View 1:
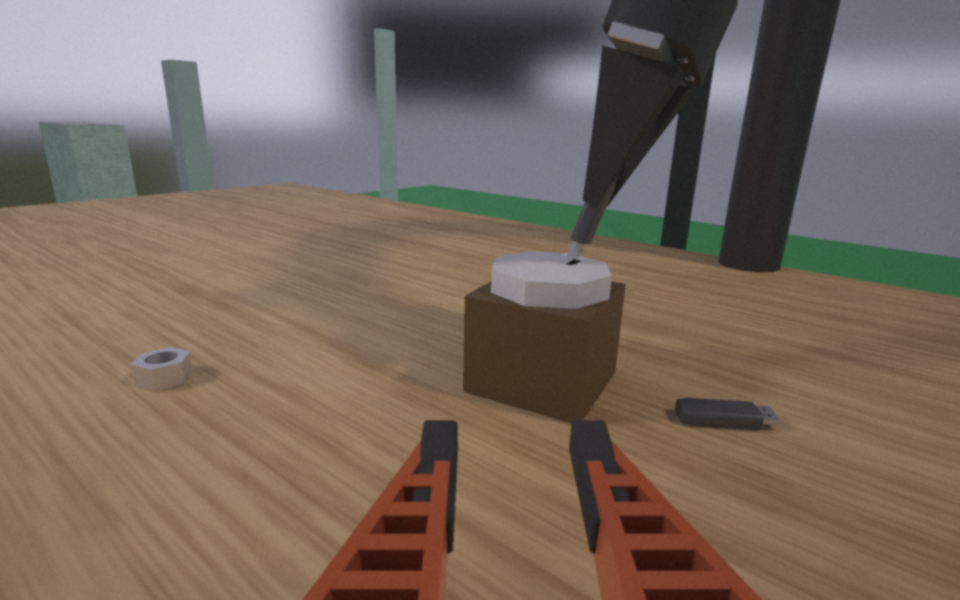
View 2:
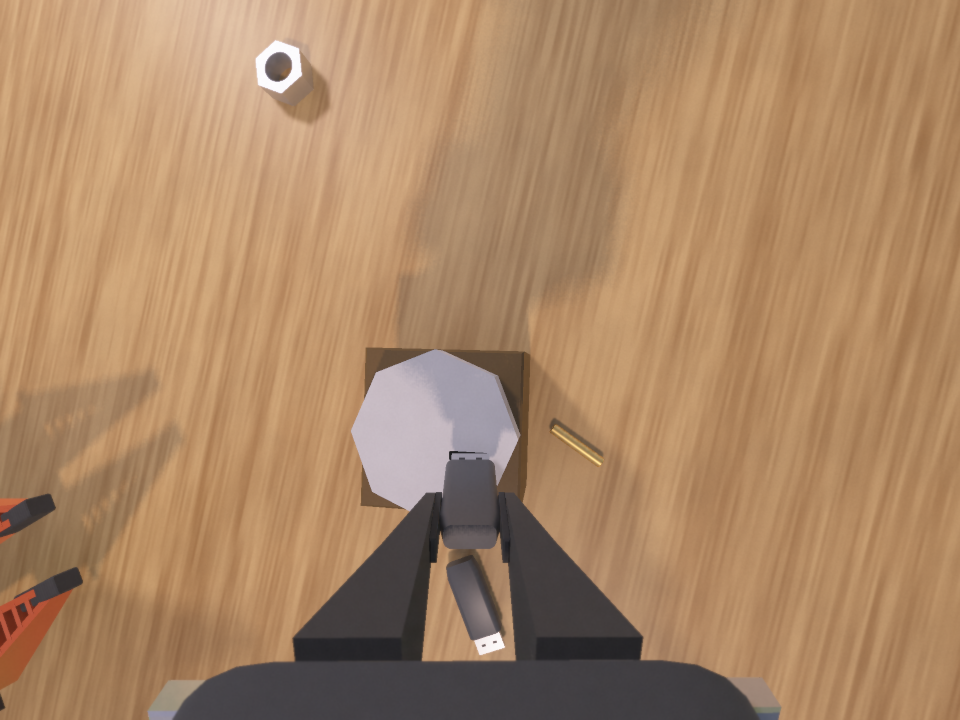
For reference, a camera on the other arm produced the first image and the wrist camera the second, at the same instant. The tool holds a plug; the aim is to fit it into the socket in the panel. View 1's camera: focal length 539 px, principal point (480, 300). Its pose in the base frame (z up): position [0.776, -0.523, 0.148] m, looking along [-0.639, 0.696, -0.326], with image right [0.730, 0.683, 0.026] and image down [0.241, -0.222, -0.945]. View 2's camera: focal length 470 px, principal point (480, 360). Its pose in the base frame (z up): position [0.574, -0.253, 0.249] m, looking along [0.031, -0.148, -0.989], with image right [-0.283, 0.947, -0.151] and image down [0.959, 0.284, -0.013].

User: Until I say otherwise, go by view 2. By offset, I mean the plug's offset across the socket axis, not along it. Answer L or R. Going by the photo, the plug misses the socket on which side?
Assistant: R

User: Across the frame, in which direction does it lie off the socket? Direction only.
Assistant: right

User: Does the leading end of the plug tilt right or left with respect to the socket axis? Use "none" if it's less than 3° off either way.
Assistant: left

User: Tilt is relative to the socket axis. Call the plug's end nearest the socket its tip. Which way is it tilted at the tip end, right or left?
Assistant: left

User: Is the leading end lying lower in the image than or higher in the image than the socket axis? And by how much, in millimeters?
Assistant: higher, 1 mm

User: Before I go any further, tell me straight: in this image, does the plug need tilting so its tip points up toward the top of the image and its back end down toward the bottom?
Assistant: No

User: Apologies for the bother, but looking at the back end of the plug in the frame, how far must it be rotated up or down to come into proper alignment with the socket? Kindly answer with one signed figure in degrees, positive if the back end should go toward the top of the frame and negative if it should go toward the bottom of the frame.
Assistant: +15.4°
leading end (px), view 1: (574, 256)
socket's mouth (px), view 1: (573, 262)
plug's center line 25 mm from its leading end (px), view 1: (591, 214)
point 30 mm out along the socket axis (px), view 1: (578, 208)
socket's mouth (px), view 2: (467, 458)
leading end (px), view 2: (470, 458)
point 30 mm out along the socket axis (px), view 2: (451, 476)
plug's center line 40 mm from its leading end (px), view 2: (469, 520)
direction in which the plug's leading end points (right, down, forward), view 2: [-0.02, -0.25, 0.97]
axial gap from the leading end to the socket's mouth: 3 mm
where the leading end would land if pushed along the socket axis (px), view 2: (471, 457)
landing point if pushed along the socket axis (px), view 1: (573, 261)

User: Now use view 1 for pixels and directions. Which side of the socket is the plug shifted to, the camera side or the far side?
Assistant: The far side, 2 mm.

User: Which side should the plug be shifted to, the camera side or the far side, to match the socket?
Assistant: The camera side, 2 mm.
